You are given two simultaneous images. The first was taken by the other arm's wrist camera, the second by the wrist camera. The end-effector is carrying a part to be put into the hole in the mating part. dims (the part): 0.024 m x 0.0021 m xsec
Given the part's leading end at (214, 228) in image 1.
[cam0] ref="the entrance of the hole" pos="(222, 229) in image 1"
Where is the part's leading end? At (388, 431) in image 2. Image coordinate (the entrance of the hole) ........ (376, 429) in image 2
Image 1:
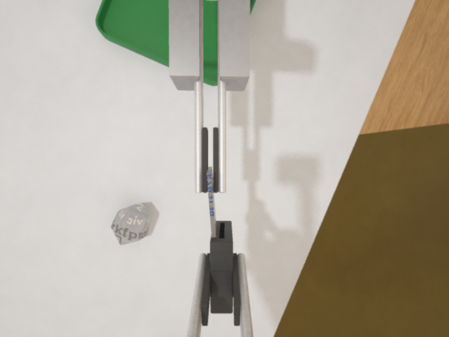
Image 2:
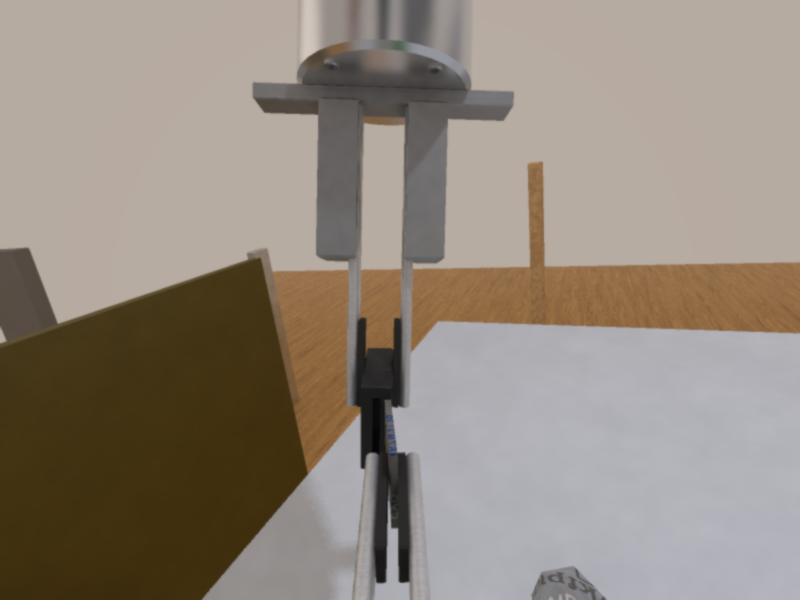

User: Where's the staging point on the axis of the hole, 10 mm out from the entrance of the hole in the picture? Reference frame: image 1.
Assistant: (222, 211)
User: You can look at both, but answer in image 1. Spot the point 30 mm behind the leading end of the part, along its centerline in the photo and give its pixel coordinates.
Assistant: (209, 173)
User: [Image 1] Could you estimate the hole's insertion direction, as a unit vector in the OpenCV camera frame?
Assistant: [0.00, 1.00, 0.09]
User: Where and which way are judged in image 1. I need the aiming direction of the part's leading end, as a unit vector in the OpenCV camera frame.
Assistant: [0.06, 0.99, 0.14]
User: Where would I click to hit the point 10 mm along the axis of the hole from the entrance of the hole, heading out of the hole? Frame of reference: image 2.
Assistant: (374, 446)
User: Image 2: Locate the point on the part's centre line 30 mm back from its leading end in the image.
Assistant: (393, 487)
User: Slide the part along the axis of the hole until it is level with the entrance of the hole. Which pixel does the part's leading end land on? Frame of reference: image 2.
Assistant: (388, 430)
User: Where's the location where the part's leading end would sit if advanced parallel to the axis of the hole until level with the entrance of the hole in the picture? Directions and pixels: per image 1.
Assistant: (214, 229)
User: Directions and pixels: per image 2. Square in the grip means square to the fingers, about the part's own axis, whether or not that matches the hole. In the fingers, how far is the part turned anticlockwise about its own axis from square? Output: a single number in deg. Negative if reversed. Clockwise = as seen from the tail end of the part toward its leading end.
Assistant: 0.1
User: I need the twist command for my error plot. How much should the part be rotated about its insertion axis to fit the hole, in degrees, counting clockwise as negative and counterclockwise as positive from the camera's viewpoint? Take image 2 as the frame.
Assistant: -2.3°
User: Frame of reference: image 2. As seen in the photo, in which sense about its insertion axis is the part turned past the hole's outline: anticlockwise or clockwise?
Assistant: anticlockwise
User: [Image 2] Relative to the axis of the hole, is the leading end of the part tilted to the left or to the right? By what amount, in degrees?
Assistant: Left, 3.6°
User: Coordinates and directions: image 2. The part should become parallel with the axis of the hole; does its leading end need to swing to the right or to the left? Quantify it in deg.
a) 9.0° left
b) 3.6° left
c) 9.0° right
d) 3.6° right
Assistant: d
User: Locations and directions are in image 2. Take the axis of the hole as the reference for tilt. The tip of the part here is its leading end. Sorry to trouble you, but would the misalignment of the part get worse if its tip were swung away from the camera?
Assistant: Yes
